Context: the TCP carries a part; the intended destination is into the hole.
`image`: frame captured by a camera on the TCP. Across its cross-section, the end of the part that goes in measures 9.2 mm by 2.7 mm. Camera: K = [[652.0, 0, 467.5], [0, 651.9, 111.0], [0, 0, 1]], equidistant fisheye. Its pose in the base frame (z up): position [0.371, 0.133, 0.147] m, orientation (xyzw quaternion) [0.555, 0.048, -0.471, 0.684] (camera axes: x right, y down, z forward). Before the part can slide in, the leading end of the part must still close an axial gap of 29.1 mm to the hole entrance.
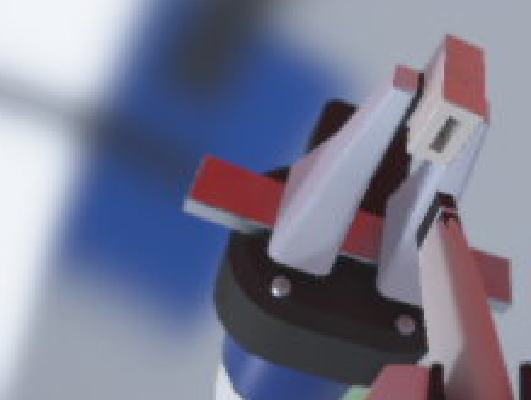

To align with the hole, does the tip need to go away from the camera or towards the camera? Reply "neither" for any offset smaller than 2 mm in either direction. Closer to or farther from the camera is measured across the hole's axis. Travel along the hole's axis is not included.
away
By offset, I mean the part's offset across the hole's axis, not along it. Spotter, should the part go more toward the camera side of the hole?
No
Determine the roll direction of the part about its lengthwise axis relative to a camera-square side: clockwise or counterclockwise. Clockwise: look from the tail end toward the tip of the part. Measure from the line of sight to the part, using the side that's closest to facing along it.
clockwise
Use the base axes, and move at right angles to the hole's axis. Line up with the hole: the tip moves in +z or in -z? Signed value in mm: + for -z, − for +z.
-6.5
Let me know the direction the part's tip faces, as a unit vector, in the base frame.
[-0.81, -0.58, 0.11]
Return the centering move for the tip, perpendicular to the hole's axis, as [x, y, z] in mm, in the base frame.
[2.6, -5.1, 6.5]
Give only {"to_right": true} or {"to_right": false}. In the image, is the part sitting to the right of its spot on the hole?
{"to_right": false}
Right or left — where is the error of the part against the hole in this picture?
Left
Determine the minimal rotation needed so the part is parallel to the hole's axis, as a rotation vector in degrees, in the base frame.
[9, -12, 1]
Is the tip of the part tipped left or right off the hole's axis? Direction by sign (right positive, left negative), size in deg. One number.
-9
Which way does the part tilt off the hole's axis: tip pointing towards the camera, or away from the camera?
away
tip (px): [433, 214]
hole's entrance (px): [445, 135]
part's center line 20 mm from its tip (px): [452, 301]
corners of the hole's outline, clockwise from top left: [449, 116], [463, 122], [441, 153], [427, 148]
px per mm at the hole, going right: 5.0
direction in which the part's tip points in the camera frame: [-0.17, -0.45, 0.88]
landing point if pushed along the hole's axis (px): [440, 101]
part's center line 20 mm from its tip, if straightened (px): [428, 320]
